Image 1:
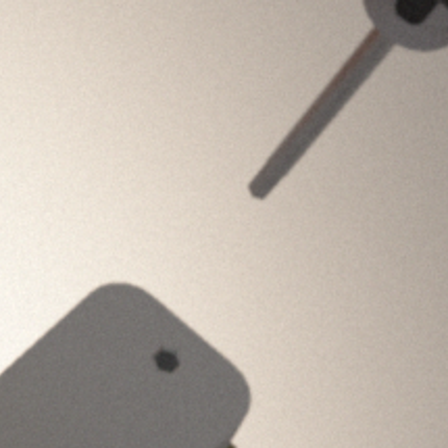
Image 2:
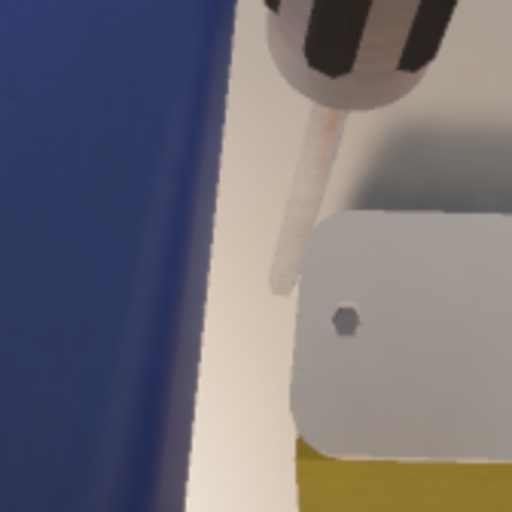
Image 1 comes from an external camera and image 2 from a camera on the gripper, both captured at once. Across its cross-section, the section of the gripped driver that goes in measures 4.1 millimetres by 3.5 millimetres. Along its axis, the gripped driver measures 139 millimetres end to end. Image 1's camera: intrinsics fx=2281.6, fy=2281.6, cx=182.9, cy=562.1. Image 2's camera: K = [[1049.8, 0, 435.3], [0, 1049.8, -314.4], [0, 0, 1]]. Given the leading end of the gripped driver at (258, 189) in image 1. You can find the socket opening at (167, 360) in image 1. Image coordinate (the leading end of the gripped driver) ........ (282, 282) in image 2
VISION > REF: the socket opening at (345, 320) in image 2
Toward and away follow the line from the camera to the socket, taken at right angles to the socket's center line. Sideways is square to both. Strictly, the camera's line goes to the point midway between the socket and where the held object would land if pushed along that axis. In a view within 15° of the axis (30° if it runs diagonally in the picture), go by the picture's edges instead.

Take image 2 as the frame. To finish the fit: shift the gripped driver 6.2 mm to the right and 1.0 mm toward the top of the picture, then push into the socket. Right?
No. Tilt the gripped driver's rear end 10.1° to the left and 8.7° toward the bottom of the picture, pivoting on its tip. Turn it 2.2° clockwise, as seen from its rear end. Then make that move, and push it straight in.
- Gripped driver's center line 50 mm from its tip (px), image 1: (363, 61)
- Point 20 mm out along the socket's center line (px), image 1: (197, 300)
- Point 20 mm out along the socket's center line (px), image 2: (339, 302)
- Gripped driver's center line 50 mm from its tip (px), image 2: (325, 124)
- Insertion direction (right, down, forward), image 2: [-0.01, 0.61, 0.79]
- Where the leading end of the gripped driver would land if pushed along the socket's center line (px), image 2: (309, 327)
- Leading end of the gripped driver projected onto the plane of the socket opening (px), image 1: (184, 336)
